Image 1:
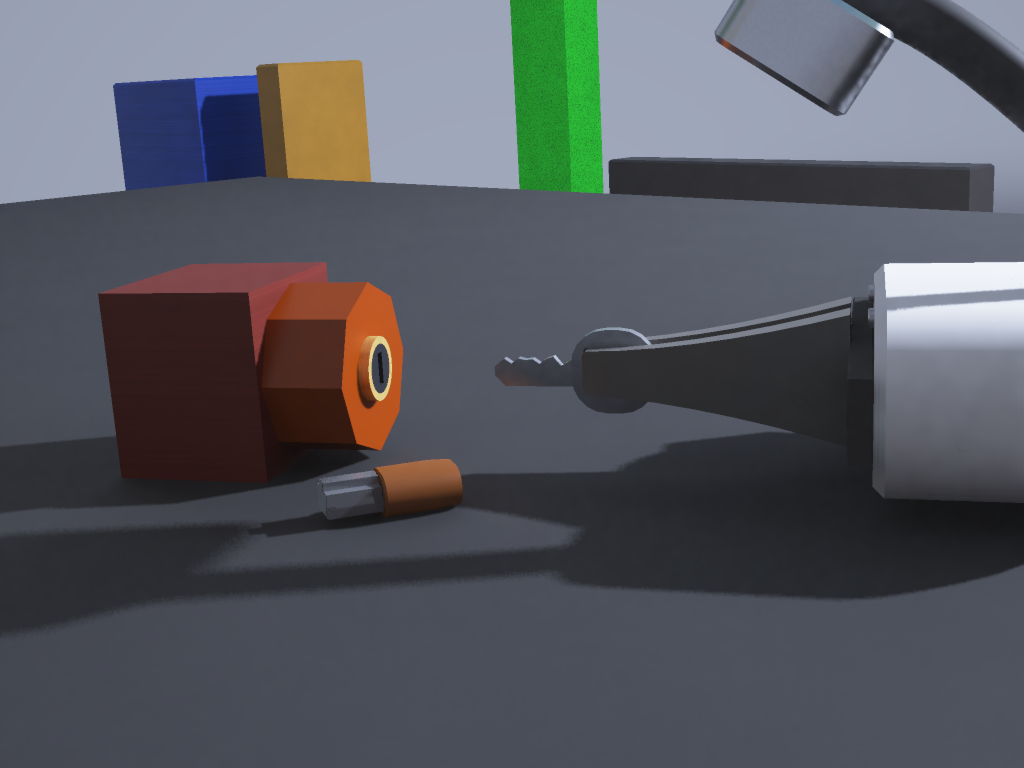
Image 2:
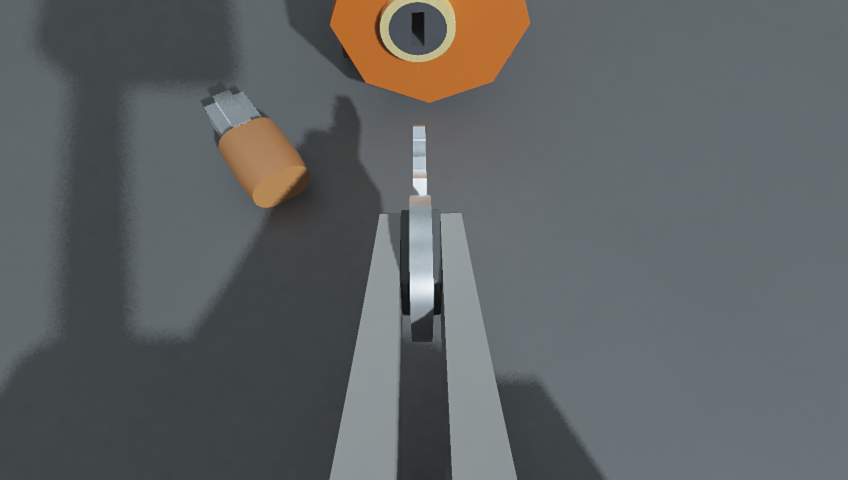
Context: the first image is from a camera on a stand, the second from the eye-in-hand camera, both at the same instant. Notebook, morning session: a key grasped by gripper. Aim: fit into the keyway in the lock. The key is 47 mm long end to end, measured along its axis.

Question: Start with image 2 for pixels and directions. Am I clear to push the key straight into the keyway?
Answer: Yes. It's lined up and straight, so push it straight in.
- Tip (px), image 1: (496, 369)
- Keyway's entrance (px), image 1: (380, 368)
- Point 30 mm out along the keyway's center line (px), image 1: (477, 369)
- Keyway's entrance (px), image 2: (417, 29)
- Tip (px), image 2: (418, 129)
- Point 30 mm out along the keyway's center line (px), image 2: (418, 111)
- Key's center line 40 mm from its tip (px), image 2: (421, 295)
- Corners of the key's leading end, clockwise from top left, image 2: (413, 124), (424, 124), (424, 133), (413, 133)
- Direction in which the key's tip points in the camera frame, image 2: [-0.02, -0.83, 0.56]
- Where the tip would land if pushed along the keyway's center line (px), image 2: (417, 30)
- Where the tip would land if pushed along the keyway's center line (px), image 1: (380, 368)
